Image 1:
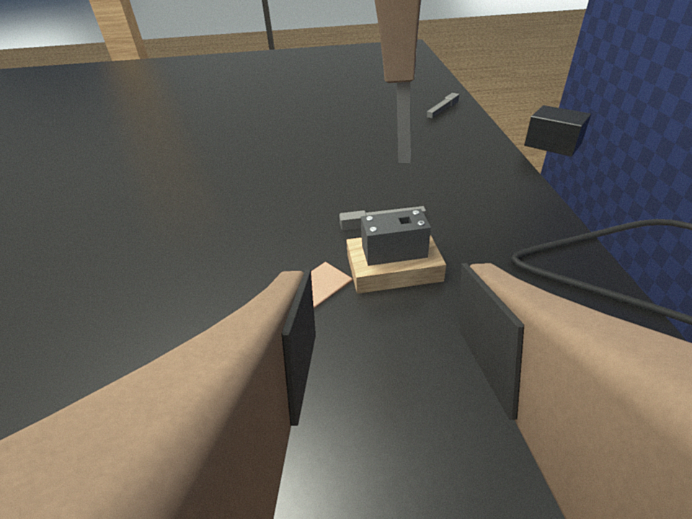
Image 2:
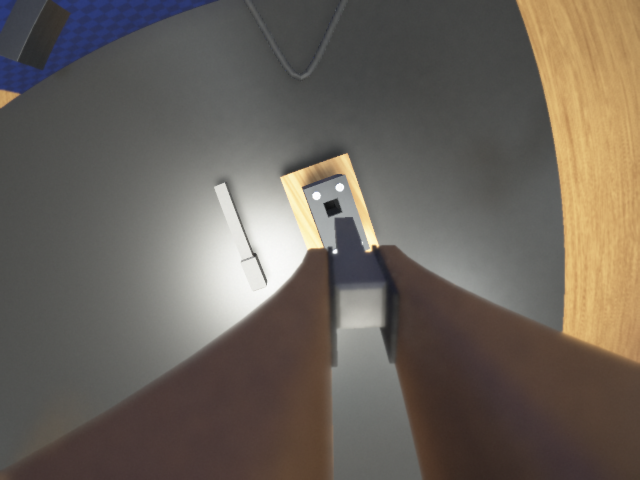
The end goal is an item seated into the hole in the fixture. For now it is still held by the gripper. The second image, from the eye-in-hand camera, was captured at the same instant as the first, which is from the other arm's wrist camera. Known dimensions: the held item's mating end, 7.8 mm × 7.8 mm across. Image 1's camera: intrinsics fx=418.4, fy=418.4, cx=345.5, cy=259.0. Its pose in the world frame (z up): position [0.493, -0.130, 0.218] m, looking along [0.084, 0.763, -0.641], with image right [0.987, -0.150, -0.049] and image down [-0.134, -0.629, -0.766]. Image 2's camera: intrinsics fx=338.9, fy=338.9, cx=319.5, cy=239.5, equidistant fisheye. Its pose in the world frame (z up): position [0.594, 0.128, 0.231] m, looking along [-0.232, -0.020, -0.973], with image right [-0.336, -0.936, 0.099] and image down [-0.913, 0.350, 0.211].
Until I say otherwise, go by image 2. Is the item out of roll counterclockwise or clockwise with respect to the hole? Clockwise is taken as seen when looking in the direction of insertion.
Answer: Clockwise

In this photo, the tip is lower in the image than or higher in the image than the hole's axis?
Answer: Lower

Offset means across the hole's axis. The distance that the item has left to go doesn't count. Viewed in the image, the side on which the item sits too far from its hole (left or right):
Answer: Left

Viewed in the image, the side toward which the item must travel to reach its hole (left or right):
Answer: Right

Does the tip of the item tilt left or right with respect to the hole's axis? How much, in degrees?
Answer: Right, 7°

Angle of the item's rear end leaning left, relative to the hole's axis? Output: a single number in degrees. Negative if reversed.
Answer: +7

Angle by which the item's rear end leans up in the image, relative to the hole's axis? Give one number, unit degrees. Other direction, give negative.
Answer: -3

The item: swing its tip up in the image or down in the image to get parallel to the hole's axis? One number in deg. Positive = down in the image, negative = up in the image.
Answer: +3

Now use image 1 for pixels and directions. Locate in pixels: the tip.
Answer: (404, 161)

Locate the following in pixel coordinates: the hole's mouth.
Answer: (405, 220)

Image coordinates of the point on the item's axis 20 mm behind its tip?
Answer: (404, 130)

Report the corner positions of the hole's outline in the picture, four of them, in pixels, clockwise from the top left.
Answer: (398, 217), (409, 216), (412, 222), (401, 224)

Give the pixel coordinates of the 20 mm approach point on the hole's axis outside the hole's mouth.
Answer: (406, 196)

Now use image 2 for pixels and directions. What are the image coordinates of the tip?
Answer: (343, 226)

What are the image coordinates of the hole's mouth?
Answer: (332, 207)

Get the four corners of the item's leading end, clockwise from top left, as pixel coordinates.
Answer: (334, 217), (352, 216), (353, 234), (334, 235)

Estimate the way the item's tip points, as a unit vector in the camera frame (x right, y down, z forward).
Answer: [0.02, -0.27, 0.96]

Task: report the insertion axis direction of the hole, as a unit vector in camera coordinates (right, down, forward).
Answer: [-0.10, -0.21, 0.97]

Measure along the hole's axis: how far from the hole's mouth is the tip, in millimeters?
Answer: 45.6 mm

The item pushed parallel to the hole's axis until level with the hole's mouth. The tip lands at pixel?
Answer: (330, 212)

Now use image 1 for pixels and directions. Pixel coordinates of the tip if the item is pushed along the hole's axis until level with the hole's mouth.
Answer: (401, 218)

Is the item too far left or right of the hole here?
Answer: left

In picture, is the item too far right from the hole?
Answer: No
